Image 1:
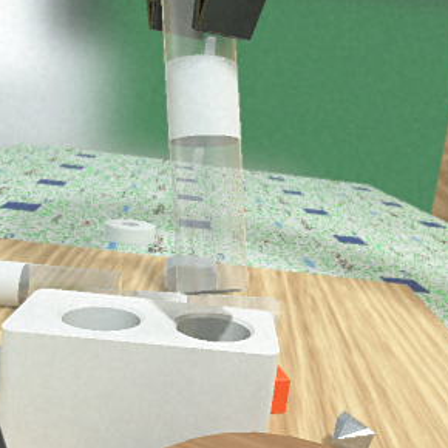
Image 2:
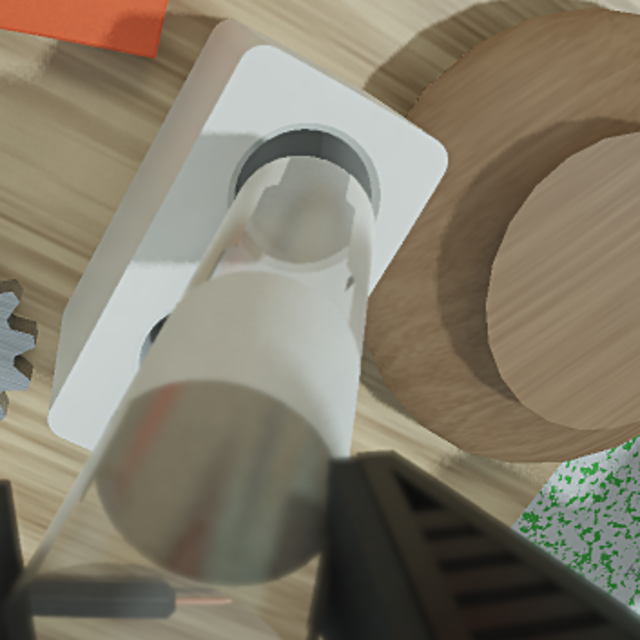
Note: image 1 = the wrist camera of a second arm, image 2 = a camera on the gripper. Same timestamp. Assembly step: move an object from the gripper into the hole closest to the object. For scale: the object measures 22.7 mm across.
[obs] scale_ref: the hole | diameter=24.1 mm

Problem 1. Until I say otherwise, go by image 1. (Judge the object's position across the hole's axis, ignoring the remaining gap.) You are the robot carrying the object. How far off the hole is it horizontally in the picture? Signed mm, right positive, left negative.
-1.7 mm

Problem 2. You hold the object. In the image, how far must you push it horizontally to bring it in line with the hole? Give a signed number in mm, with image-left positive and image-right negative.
-1.7 mm

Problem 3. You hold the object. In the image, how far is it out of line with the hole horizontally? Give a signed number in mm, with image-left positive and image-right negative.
+1.7 mm

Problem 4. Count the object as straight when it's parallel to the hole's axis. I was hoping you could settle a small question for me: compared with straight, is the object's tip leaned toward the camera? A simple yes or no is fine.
Yes

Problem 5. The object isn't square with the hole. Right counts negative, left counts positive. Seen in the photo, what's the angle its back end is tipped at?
10°

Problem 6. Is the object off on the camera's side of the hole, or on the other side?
the other side
